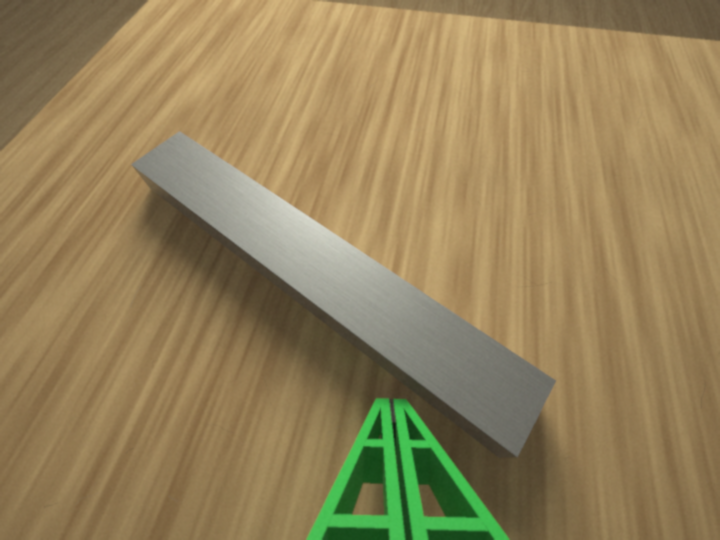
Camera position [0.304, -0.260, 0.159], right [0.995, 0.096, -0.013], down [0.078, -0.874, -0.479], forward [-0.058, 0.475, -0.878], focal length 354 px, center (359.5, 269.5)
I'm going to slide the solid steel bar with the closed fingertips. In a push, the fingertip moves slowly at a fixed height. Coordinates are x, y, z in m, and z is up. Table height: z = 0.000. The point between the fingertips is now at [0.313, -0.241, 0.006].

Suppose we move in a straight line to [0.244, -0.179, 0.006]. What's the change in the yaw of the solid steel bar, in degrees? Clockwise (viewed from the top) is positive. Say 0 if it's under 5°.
0
